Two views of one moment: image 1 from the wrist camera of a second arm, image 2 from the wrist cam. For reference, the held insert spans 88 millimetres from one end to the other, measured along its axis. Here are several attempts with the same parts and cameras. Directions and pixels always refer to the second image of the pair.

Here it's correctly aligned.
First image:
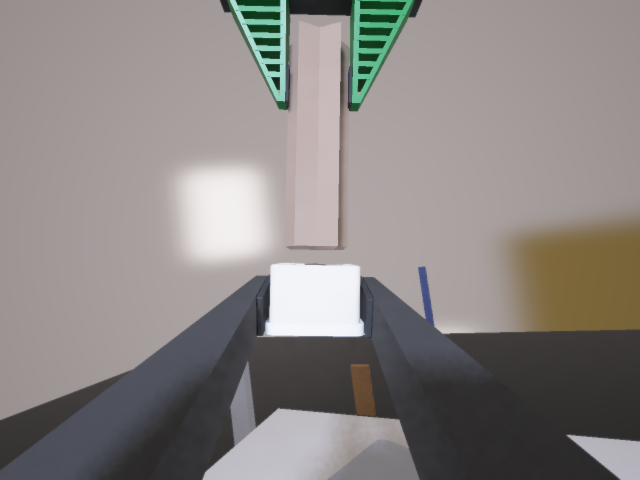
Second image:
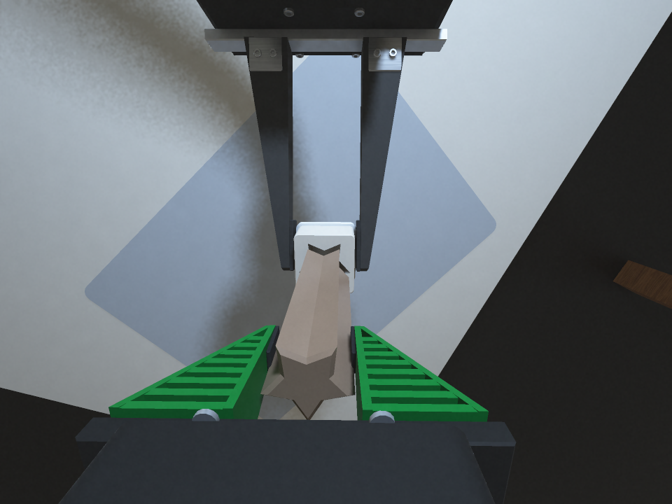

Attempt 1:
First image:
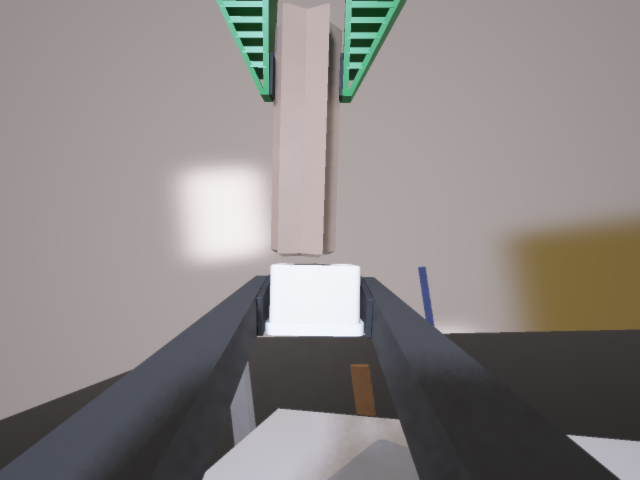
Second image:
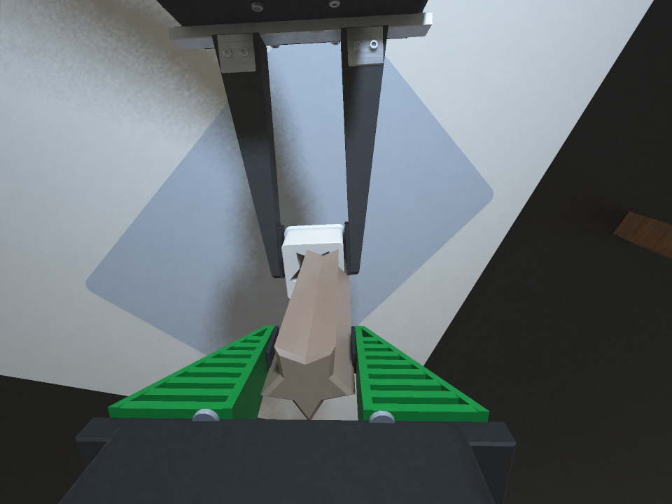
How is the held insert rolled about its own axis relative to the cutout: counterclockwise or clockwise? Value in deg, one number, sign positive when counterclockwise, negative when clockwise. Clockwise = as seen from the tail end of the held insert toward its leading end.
-1
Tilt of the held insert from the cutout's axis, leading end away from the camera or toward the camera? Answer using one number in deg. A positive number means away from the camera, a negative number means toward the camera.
6
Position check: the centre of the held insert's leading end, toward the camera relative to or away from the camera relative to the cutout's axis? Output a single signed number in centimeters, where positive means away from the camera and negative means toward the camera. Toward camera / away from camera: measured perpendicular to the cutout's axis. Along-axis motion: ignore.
-0.46
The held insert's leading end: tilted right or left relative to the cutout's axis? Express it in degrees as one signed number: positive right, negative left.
2
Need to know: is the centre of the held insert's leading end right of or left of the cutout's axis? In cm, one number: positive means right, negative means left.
0.47
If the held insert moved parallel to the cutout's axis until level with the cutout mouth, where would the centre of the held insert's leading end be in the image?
(324,265)
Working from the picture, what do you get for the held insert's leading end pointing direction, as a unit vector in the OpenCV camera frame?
[0.01, -0.30, 0.95]
